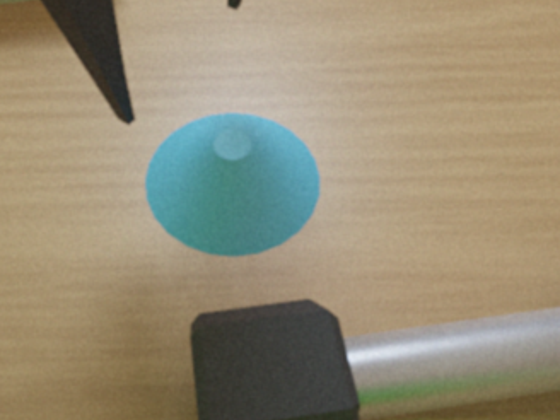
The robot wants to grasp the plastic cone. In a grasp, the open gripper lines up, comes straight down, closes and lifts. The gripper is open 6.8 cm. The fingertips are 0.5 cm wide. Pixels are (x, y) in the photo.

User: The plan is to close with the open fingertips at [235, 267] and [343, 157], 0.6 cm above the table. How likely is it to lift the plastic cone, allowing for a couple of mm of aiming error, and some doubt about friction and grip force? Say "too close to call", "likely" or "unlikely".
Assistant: unlikely
